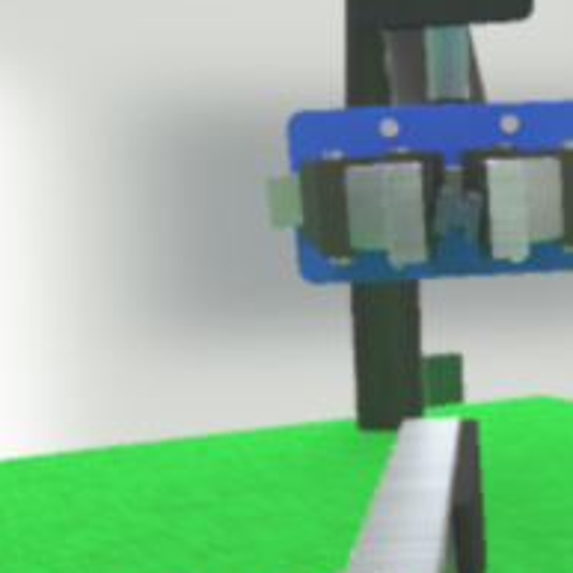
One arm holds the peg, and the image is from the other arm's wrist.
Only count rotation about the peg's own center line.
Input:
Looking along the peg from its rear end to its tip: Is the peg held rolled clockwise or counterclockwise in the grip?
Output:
counterclockwise

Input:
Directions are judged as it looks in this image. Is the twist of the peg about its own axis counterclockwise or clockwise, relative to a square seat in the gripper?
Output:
clockwise

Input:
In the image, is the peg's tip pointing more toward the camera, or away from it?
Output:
toward

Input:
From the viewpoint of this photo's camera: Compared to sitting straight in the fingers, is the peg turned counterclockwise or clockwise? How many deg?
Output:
clockwise, 14°
